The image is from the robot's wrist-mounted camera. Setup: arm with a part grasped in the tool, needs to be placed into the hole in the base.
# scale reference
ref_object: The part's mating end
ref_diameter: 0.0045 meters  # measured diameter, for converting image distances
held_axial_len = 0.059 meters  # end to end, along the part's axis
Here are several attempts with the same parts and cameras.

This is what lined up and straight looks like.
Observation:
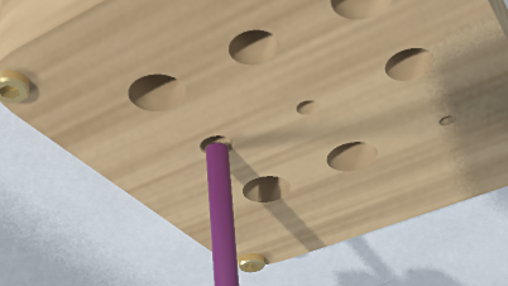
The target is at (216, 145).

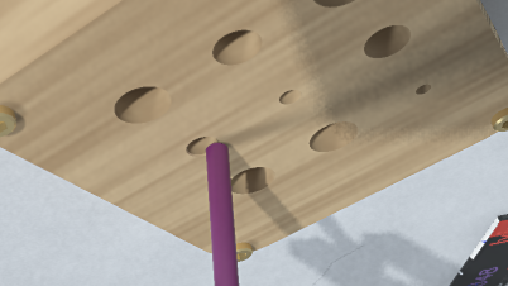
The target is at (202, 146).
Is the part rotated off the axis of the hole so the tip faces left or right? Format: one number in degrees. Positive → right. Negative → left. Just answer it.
9.8
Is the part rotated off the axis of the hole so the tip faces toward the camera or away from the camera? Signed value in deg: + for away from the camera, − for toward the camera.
3.5

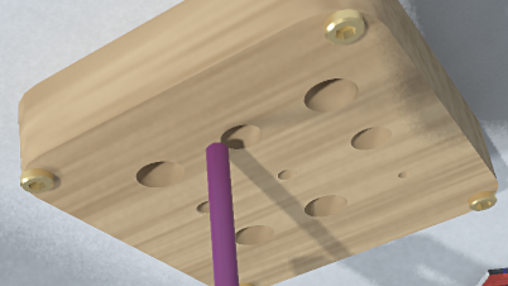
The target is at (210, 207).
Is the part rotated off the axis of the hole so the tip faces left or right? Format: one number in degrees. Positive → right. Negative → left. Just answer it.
4.4
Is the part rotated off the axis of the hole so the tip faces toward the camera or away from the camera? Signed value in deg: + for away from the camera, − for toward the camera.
2.9

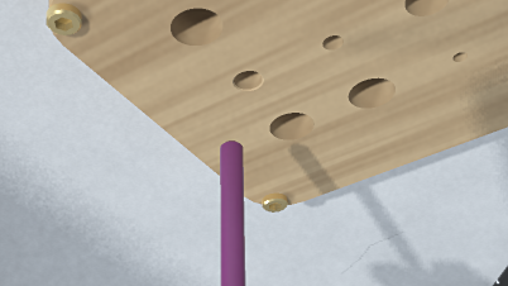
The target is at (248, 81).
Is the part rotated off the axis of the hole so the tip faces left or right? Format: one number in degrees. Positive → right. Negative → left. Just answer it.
3.3
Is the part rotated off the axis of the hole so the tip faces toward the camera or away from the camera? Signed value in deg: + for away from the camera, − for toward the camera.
-0.4

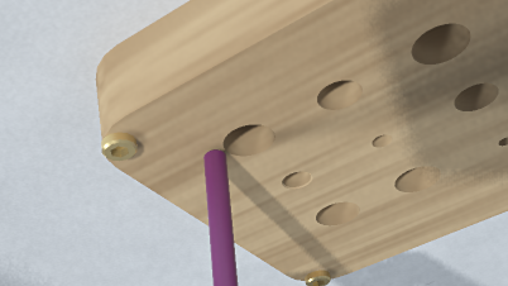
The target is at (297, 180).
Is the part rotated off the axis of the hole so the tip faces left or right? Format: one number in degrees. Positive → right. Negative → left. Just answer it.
3.7
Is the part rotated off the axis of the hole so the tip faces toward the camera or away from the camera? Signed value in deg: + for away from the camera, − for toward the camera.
4.0

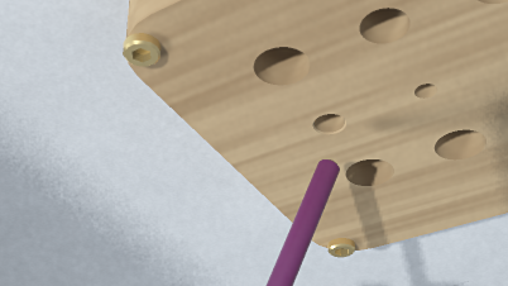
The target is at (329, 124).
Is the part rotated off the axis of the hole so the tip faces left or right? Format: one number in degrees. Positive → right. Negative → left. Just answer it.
20.0
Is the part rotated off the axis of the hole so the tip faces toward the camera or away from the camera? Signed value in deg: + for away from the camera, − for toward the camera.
5.2

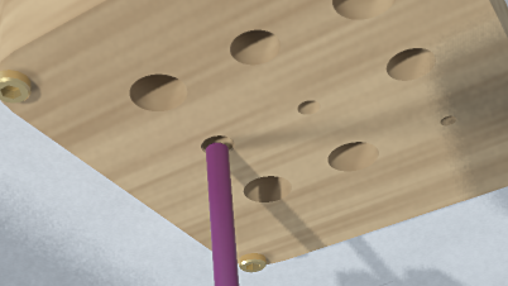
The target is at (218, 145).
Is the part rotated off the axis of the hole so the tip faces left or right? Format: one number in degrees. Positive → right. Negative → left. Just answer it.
0.0
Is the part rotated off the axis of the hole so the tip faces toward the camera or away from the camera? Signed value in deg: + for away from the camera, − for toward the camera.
0.0

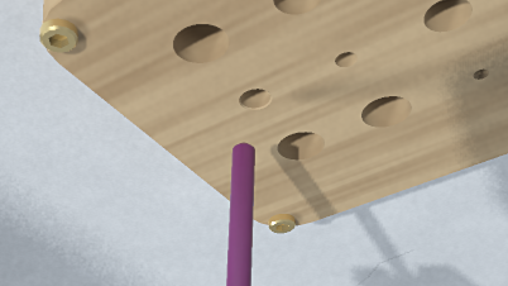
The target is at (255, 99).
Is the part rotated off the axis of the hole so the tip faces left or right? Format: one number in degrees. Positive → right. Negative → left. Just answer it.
5.9
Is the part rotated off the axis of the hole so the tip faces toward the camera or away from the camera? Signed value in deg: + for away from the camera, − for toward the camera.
0.8
